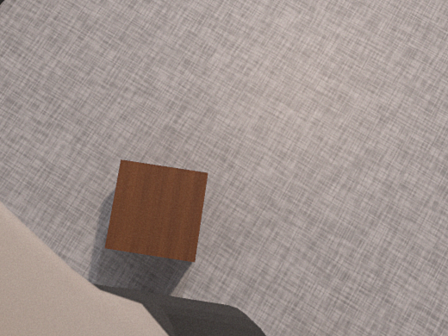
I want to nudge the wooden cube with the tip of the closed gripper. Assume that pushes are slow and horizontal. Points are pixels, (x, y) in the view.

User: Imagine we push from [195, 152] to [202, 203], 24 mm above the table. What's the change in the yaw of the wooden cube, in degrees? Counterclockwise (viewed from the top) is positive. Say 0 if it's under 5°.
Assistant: -26

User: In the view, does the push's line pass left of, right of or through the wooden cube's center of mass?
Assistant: Right of it
